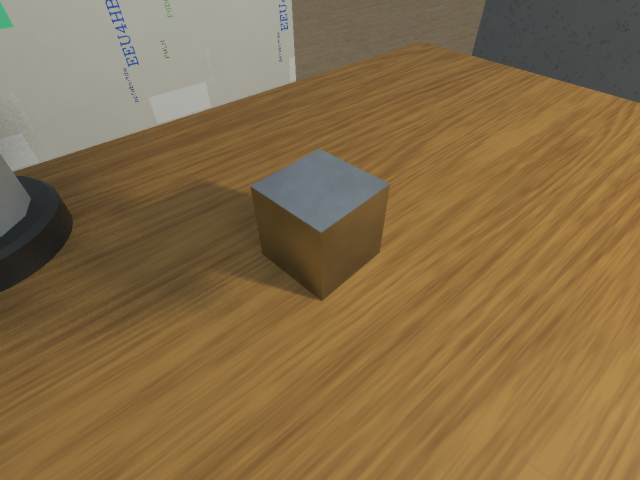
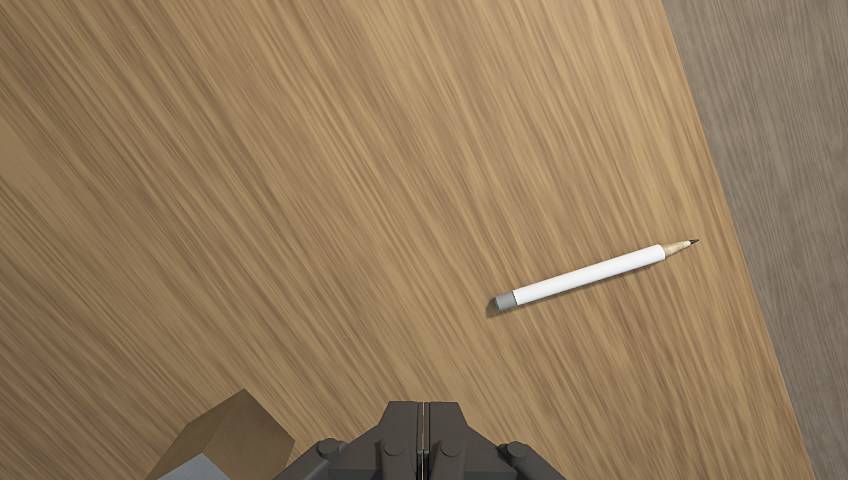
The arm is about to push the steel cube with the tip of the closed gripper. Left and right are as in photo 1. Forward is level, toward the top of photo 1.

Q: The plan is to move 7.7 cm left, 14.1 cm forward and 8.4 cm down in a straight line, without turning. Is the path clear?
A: Yes
